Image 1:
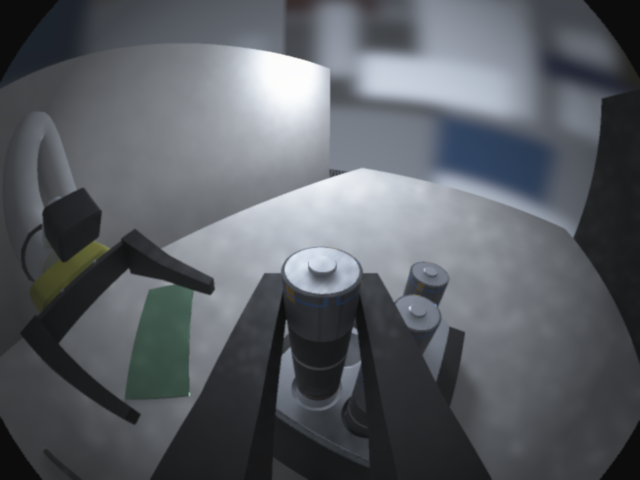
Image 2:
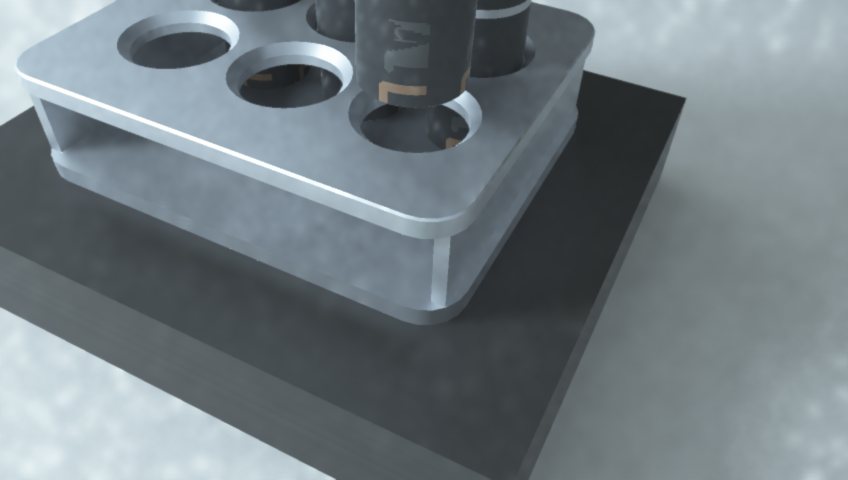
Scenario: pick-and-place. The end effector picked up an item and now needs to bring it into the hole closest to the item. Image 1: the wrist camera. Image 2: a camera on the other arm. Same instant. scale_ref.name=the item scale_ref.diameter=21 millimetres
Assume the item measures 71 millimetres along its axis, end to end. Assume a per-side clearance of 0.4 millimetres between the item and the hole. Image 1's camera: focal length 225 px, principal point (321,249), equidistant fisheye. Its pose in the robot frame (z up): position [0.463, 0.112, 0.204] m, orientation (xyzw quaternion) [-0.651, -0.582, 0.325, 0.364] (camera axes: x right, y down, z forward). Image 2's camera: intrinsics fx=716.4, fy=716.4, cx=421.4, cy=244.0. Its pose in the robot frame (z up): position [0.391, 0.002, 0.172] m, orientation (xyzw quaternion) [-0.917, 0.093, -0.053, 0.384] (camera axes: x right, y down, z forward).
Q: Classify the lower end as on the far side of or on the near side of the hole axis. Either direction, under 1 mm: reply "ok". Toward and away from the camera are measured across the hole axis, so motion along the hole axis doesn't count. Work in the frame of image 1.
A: ok
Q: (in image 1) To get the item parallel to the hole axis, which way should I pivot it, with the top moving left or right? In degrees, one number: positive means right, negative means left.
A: -1
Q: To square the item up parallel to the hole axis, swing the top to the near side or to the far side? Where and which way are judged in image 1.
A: far side
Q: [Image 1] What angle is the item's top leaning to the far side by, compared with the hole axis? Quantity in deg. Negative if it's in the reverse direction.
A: -2
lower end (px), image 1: (318,381)
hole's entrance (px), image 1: (316,387)
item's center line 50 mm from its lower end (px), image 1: (320,318)
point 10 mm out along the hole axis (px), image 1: (316,379)
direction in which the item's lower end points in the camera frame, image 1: [-0.03, 0.84, 0.55]
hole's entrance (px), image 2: (415,112)
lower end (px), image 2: (412,78)
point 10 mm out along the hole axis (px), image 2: (416,66)
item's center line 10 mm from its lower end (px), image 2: (414,28)
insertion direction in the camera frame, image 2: [-0.03, 0.71, 0.70]
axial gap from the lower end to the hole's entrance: 7 mm
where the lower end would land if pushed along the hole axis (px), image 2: (411,110)
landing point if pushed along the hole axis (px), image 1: (318,386)
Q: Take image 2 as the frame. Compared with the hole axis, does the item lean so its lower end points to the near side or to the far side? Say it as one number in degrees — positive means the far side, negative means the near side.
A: -2
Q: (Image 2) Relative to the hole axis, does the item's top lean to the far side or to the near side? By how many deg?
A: far side, 2°
